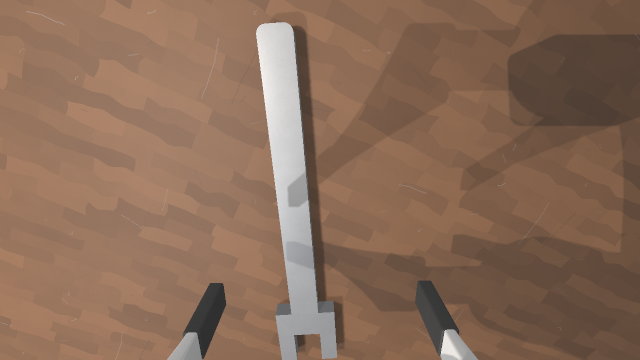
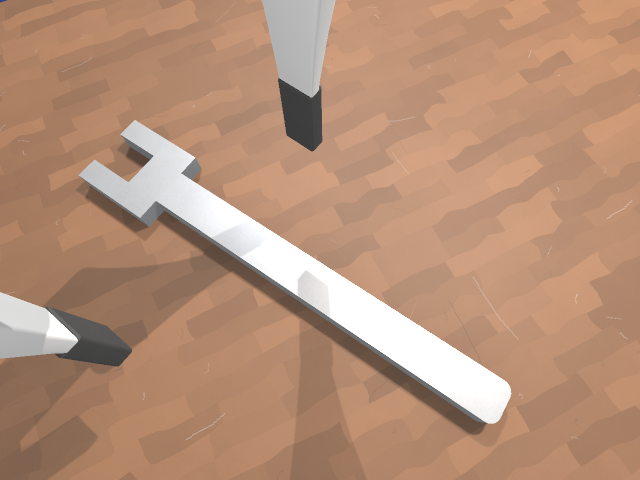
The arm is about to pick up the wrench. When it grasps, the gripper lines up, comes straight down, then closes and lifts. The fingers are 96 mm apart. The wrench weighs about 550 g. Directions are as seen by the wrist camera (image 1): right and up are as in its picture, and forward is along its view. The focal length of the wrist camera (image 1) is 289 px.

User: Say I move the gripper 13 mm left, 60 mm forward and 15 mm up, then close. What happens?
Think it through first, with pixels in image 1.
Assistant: Open fingertips: (235, 238) and (370, 237)
Their height above the table: 8 mm
Way in: clear.
The fingers overlap it by 4 mm from their tips.
Width at the pads: 20 mm
Once gripped, the pads press on it head-on.
Weight: about 550 g
Center of mass: (297, 235), 1 mm horizontally from the middle of where it's gripped
The pads can hold that.
Answer: It's held firmly, and lifts cleanly.
